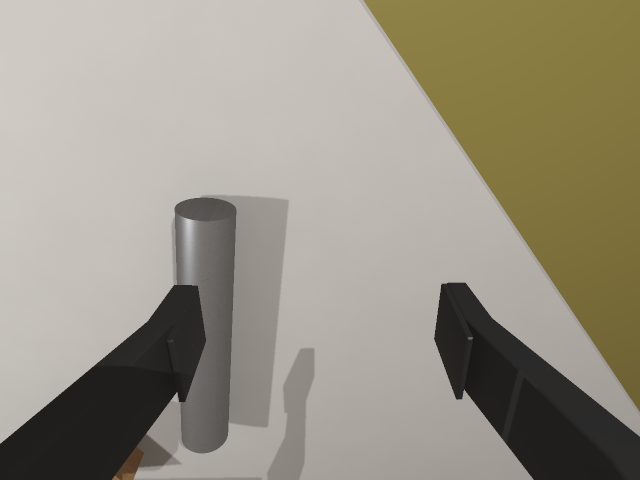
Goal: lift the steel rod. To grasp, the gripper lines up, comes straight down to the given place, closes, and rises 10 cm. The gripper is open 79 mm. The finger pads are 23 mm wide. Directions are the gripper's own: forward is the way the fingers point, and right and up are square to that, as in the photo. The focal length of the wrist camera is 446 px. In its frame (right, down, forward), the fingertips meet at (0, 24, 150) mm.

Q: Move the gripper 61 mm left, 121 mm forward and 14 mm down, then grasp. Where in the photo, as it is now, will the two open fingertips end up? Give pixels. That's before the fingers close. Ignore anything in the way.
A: (149, 213) and (282, 211)

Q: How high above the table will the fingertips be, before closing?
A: 10 mm

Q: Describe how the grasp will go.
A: It swings in the fingers, since they grip too far from its center of mass.

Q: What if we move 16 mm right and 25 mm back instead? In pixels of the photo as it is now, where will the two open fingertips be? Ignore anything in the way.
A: (239, 364) and (515, 362)

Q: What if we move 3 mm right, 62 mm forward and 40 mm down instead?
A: (246, 306) and (403, 305)
